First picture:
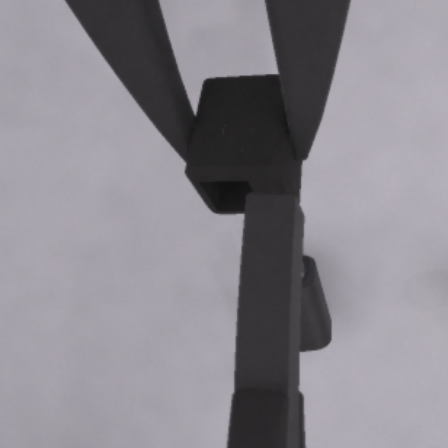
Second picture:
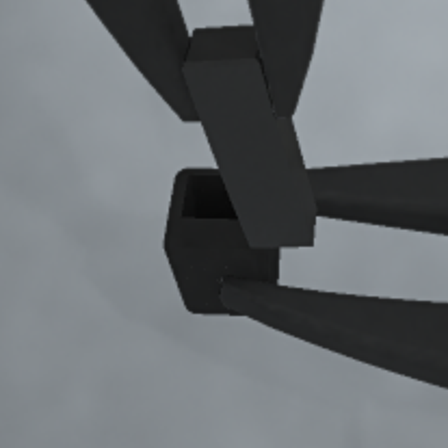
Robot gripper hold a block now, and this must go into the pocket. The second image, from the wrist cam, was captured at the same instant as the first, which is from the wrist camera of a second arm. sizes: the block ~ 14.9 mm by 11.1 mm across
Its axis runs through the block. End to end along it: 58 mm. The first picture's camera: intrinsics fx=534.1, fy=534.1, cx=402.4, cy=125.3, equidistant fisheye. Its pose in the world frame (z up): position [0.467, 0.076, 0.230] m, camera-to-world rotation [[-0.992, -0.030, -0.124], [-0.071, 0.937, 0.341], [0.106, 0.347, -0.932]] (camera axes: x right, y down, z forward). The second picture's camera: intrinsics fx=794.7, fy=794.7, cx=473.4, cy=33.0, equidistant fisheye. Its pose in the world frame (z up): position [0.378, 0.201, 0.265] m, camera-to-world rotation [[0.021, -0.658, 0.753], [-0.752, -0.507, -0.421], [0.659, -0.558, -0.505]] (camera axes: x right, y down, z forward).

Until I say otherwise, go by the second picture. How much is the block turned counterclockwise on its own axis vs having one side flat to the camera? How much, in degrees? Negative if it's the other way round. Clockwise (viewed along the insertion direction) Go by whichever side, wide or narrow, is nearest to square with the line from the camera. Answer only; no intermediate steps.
-21
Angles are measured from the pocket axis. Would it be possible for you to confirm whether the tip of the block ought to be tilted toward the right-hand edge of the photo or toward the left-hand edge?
It ought to be tilted toward the left-hand edge.
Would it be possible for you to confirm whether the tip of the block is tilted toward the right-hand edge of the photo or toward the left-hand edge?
It is tilted toward the right-hand edge.
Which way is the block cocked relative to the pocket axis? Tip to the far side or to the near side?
Near side
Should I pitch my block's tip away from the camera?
Yes.
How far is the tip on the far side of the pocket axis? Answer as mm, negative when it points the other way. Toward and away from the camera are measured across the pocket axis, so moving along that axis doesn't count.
-22.1
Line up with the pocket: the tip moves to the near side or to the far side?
Far side
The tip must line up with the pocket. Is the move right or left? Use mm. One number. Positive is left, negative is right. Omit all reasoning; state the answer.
14.9
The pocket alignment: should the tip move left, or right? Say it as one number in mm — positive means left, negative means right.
14.9
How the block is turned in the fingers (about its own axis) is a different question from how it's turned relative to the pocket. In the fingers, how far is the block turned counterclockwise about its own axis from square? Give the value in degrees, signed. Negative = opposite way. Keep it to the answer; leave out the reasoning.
0
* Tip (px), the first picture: [277, 202]
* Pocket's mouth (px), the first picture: [231, 196]
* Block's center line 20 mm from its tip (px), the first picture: [271, 287]
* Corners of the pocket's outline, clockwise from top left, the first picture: [198, 181], [247, 180], [263, 210], [217, 210]
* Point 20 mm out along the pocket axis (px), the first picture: [224, 263]
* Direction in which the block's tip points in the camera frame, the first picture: [-0.02, -0.89, 0.46]
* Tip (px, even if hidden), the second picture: [284, 230]
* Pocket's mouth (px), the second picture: [217, 196]
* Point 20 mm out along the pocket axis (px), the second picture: [207, 147]
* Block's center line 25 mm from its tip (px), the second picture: [261, 160]
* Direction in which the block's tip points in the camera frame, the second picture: [0.03, 0.76, 0.65]
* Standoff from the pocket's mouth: 11.9 mm
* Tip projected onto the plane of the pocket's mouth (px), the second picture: [288, 257]
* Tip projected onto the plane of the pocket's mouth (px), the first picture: [280, 158]
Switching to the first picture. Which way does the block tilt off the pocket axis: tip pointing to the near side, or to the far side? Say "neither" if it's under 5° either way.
Near side
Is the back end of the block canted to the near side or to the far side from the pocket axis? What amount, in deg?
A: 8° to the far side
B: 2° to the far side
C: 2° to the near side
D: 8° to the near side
A
